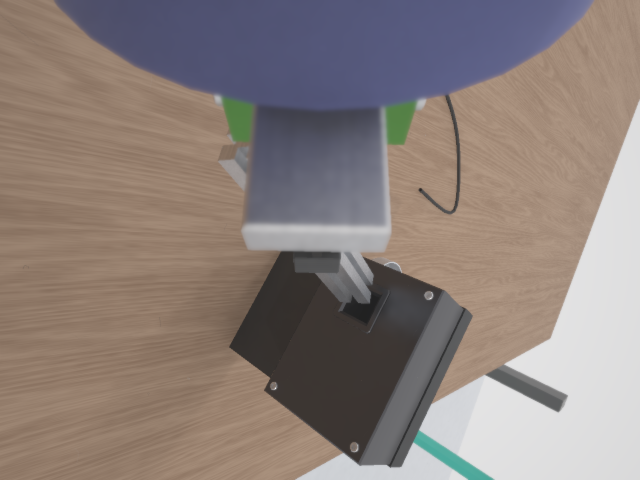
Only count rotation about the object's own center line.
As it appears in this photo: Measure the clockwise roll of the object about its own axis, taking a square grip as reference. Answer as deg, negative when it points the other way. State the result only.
+8

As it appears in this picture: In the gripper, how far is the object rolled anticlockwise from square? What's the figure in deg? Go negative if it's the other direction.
-8

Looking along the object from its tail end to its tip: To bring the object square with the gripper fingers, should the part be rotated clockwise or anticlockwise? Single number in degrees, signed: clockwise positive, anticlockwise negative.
-8

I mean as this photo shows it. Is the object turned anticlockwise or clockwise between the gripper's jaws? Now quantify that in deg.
8° clockwise
